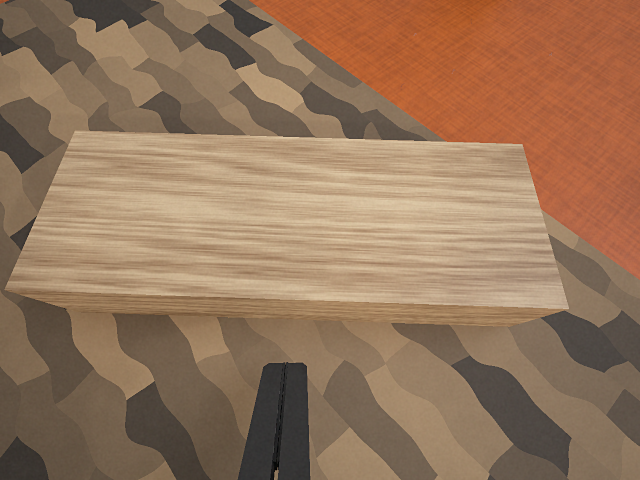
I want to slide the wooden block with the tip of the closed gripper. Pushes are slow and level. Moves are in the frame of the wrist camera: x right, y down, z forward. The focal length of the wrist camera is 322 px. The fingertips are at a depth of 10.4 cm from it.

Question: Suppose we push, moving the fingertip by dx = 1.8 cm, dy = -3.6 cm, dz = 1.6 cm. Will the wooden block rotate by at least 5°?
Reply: Yes.

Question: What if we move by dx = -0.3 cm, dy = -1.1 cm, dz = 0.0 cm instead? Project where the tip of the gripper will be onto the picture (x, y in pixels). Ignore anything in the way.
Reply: (277, 332)

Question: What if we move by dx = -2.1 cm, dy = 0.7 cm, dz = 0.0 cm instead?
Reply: (220, 389)
